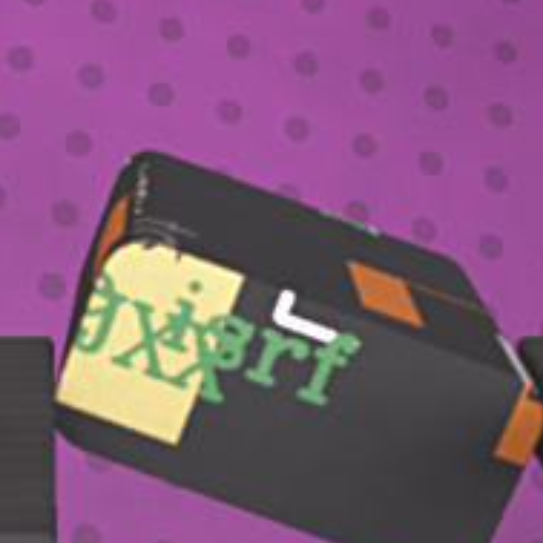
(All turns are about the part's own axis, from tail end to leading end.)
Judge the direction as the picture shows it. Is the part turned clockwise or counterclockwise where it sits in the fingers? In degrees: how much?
clockwise, 19°
